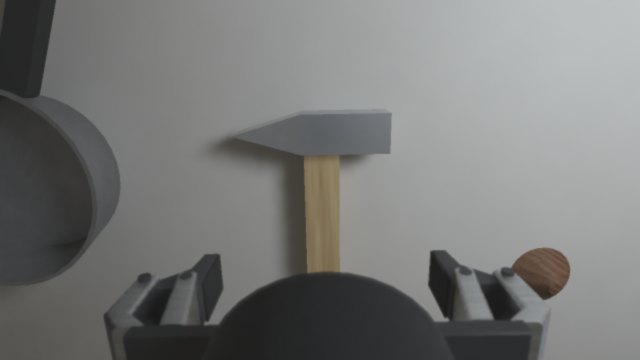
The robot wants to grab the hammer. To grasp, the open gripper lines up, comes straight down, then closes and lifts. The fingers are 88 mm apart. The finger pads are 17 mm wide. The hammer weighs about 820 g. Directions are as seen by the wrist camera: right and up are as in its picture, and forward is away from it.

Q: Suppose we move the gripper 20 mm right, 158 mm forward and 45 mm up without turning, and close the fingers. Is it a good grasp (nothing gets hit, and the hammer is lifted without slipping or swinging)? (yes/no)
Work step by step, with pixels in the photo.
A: Open fingertips: (294, 172) and (398, 171)
Their height above the table: 11 mm
Way in: clear.
The fingers overlap it by 13 mm from their tips.
Width at the pads: 33 mm
Once gripped, the pads press on it about 10° from head-on.
Weight: about 820 g
Center of mass: (326, 141), 27 mm horizontally from the middle of where it's gripped
That's more twist than the pads can resist.
Answer: no

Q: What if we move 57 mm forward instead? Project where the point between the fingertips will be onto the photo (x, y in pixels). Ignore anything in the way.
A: (323, 246)

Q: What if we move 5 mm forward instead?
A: (325, 266)

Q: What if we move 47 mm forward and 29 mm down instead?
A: (324, 302)

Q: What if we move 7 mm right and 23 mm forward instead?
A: (338, 258)

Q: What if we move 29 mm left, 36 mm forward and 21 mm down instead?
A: (268, 292)

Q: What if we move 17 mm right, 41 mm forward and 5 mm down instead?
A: (355, 260)

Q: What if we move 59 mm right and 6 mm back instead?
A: (471, 273)

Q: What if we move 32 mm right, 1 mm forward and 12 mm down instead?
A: (398, 296)
